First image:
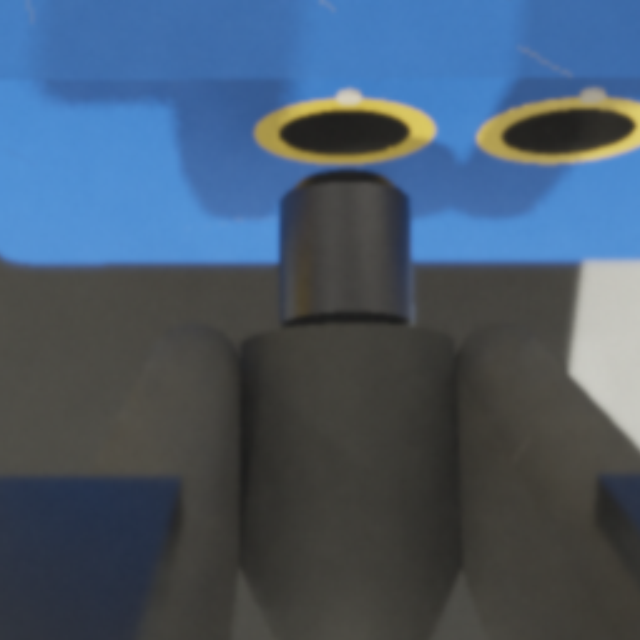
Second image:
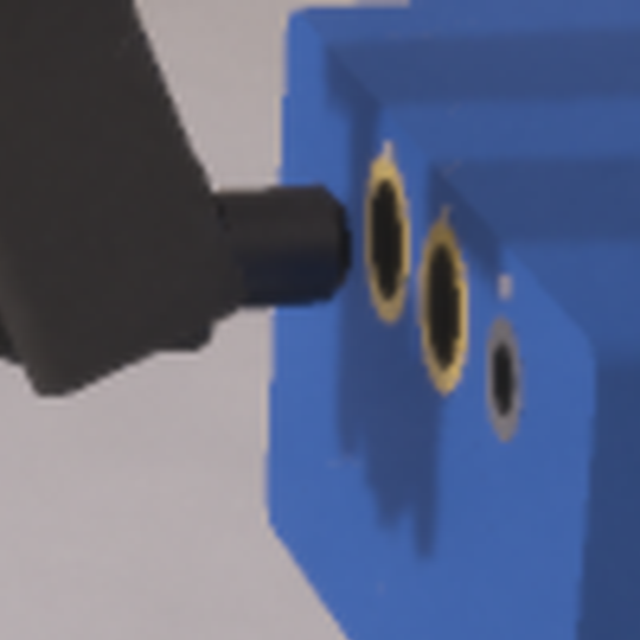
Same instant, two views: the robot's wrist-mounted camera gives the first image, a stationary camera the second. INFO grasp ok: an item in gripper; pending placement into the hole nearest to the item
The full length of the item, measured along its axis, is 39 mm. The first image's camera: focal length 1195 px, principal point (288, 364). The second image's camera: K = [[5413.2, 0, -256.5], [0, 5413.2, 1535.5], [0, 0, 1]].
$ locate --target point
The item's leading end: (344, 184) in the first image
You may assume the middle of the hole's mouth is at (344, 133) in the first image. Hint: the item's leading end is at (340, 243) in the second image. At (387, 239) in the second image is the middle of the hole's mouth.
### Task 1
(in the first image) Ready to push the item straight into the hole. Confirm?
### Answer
Yes. It's lined up and straight, so guide it straight in.
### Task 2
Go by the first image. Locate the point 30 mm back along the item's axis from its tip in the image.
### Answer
(350, 539)
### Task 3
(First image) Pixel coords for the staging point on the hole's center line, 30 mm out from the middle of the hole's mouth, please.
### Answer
(348, 483)
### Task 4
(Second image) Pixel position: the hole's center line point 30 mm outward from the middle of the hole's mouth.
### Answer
(77, 260)
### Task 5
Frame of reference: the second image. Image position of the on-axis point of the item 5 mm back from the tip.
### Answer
(289, 246)
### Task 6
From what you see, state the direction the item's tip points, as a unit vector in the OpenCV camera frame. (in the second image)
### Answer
[0.98, -0.10, 0.14]
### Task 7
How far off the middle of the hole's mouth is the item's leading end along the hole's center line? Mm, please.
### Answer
4.5 mm
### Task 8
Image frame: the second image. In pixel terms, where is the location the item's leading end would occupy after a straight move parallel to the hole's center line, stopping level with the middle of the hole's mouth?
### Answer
(386, 239)
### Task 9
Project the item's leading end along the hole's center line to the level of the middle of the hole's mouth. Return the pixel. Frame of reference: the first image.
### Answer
(343, 133)
